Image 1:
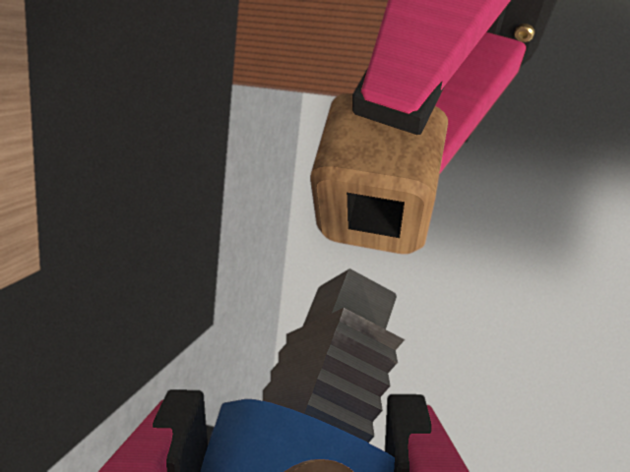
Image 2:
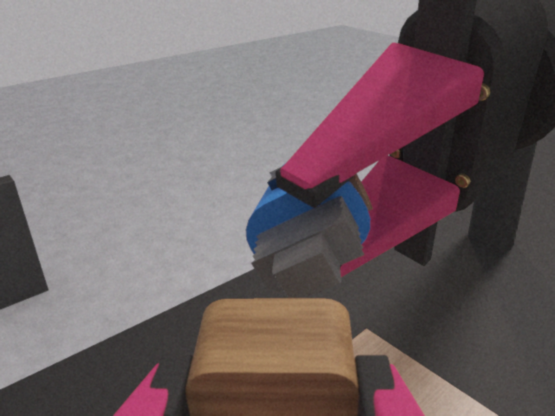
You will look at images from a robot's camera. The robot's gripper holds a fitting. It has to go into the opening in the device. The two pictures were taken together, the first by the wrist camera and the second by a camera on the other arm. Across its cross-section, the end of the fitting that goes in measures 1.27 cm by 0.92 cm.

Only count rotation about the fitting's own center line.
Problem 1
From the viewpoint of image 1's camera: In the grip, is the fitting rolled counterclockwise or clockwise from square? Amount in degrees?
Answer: 25 degrees clockwise
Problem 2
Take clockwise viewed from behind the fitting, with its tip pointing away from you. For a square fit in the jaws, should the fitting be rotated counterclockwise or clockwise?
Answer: Counterclockwise
